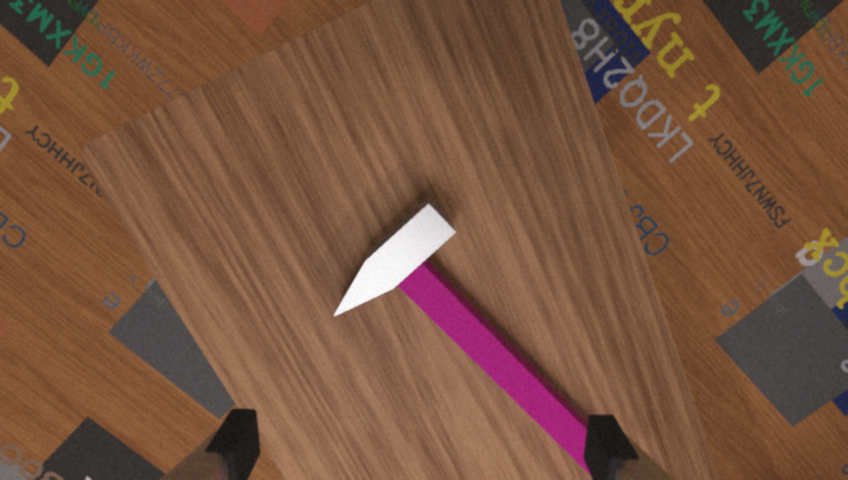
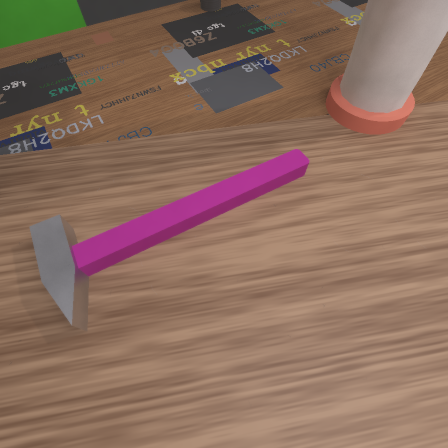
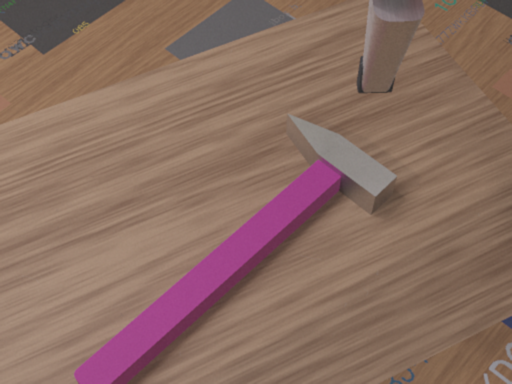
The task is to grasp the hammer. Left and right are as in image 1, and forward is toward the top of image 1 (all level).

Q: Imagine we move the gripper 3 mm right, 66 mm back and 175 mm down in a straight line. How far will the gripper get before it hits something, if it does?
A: About 163 mm
